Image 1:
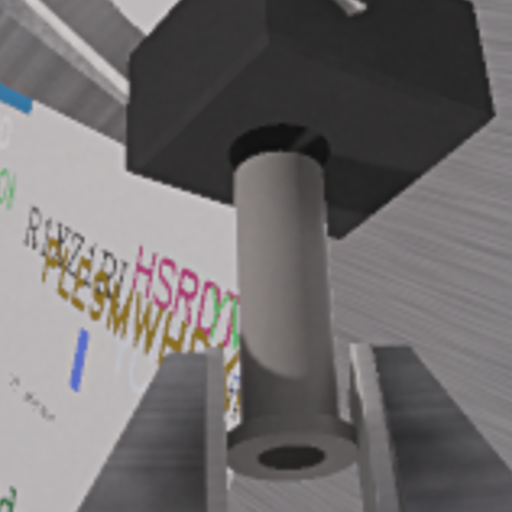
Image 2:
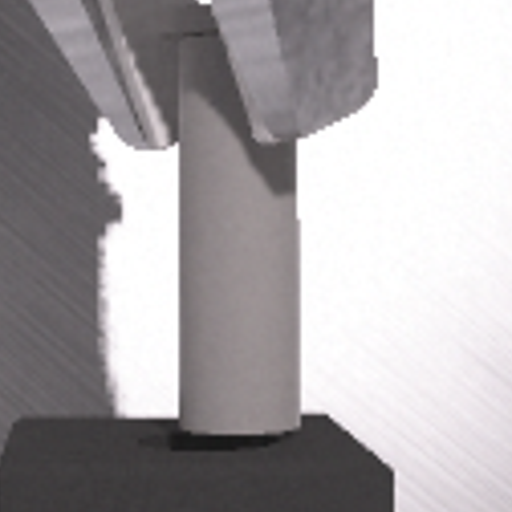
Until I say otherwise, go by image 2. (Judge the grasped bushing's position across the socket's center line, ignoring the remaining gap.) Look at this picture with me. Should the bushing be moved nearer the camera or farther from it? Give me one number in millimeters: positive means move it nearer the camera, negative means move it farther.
+1.9 mm
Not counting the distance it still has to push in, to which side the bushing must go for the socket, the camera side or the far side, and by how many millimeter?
To the camera side, 1.9 mm.
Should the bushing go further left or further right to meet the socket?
left
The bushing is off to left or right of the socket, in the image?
Right
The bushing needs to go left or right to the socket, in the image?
Left
